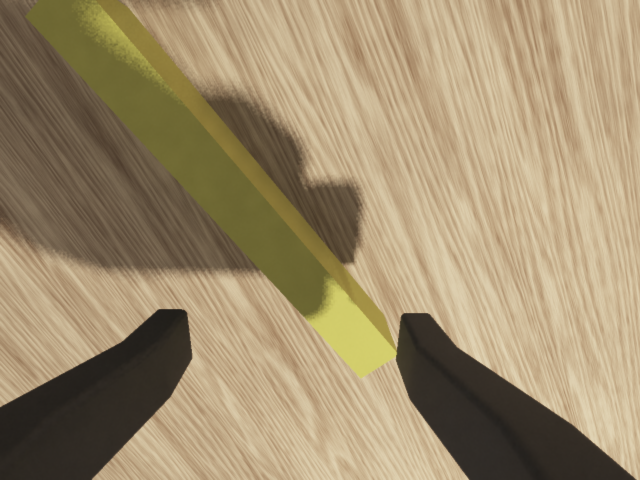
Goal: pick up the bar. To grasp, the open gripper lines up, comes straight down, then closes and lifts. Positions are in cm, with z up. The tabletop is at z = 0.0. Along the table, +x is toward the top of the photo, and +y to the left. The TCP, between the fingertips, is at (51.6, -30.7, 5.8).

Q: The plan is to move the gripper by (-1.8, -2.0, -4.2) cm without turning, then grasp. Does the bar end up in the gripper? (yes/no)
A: yes

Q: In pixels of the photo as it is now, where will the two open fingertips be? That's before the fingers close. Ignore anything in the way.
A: (274, 314) and (417, 317)
